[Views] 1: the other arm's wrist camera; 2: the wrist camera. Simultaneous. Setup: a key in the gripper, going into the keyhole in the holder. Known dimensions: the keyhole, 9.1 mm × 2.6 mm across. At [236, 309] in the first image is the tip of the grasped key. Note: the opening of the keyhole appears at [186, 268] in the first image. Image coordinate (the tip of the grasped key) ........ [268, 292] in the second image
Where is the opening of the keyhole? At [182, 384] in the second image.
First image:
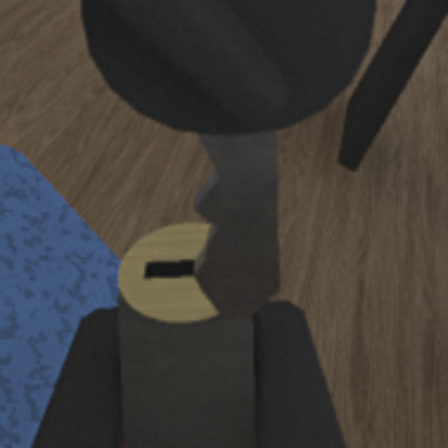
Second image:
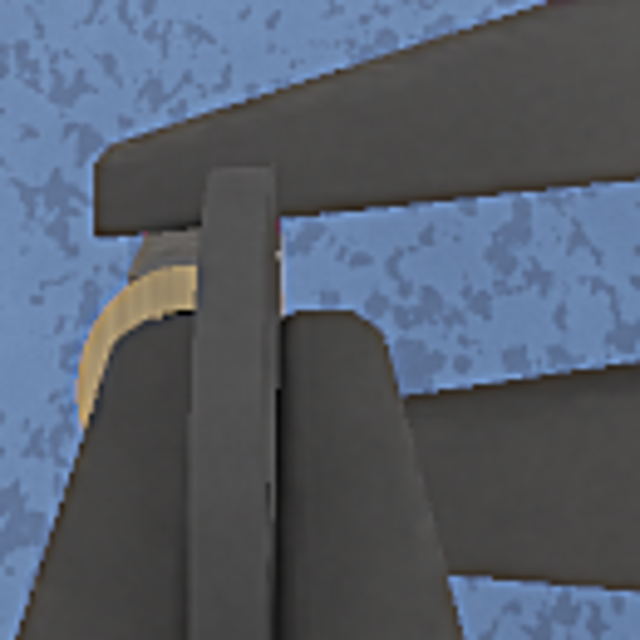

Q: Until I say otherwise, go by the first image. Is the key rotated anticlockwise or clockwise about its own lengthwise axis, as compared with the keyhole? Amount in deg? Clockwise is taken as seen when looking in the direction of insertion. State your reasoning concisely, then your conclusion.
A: Across its tip, its midline runs from [223, 309] to [249, 309]
Matched to the keyhole, that would run from [223, 310] to [249, 309]
So it's rolled about 1° clockwise
Final answer: clockwise, 1 degree

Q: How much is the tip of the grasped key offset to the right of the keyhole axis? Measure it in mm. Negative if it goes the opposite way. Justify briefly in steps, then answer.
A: Tip at [236, 309], keyhole at [186, 268]
Gap along the axis ≈ 0.1 mm
Pushed straight in, it lands at [236, 311]
Its miss has a component of 48.7 px to the right
Scale that way ≈ 9.63 px/mm
Offset = 48.7 / 9.63 = 5.1 mm
Final answer: 5.1

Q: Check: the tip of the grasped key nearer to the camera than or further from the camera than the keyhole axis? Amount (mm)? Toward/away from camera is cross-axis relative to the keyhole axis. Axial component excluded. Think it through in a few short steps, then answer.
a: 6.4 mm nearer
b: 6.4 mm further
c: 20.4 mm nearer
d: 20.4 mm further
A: The first image: tip at [236, 309], keyhole at [186, 268]
The second image: tip at [268, 292], keyhole at [182, 384]
Let g be the gap along the axis, d the offset away from the first image's camera, and s the offset to the right in the first image
s ≈ 5.1 mm
In the first image it looks -3.9 mm out along the axis: 0.78 g + 0.62 d - 0.02 s = -3.9
In the second image it looks 4.1 mm across the axis (right is positive): -0.93 d - 0.36 s = 4.1
Solving: g = 0.2 mm, d = -6.4 mm
Final answer: a
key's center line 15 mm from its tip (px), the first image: [233, 172]
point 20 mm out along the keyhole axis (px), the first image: [181, 95]
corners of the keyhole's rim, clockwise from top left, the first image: [145, 261], [229, 258], [229, 276], [143, 279]
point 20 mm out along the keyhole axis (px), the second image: [153, 495]
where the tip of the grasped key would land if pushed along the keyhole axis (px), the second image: [268, 291]
